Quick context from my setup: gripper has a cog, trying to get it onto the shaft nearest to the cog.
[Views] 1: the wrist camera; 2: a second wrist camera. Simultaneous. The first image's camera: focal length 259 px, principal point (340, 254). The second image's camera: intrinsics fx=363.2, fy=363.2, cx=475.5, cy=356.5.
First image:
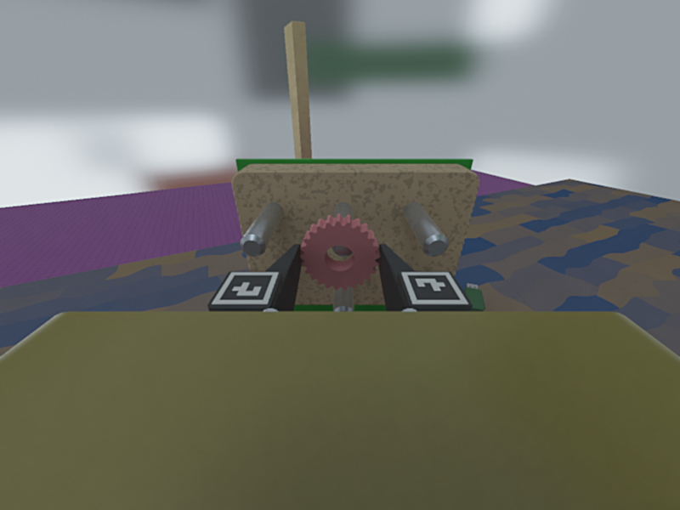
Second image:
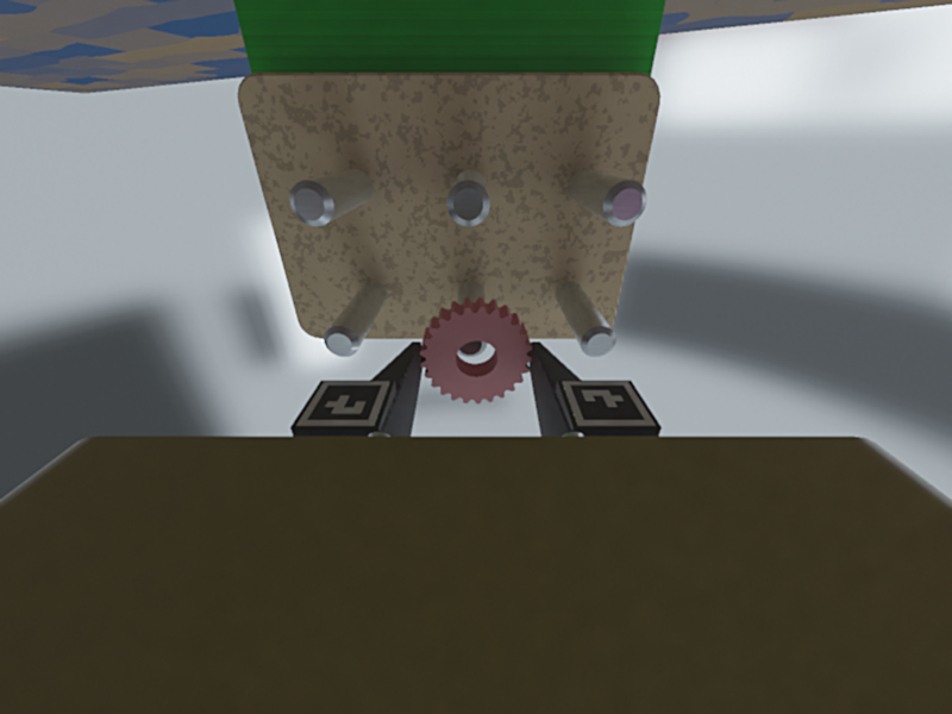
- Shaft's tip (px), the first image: (344, 247)
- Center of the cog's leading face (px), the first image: (340, 249)
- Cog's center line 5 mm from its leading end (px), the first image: (339, 254)
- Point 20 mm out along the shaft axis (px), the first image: (345, 270)
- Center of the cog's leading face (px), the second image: (475, 346)
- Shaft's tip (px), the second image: (469, 344)
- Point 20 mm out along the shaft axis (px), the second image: (468, 376)
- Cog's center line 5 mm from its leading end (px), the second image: (476, 353)
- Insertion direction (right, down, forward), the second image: [0.00, -0.51, 0.86]
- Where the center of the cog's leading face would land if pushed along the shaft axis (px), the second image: (475, 344)
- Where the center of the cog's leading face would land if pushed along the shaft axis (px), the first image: (340, 247)
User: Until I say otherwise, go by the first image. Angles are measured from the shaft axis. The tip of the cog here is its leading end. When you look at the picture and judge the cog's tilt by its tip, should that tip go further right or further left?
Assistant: The tip should go further left.
